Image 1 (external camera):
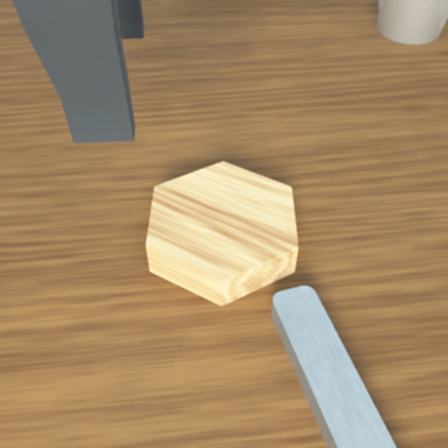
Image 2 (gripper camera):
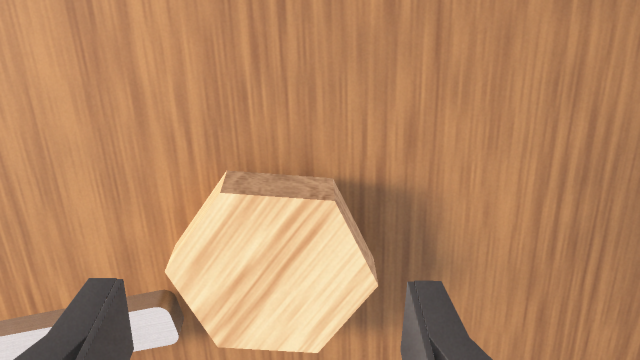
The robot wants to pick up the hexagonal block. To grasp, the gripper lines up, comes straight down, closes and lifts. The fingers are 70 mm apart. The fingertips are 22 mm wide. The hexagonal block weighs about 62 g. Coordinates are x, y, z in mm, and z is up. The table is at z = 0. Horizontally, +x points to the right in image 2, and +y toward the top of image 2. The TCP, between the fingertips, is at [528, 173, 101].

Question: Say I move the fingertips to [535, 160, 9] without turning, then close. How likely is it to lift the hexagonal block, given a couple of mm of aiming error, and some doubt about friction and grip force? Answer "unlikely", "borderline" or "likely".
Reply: unlikely

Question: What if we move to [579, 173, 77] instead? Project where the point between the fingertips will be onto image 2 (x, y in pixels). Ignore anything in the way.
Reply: [446, 261]

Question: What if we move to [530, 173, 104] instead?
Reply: [274, 324]

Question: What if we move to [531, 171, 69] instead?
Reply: [283, 254]

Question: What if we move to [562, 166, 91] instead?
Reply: [391, 311]
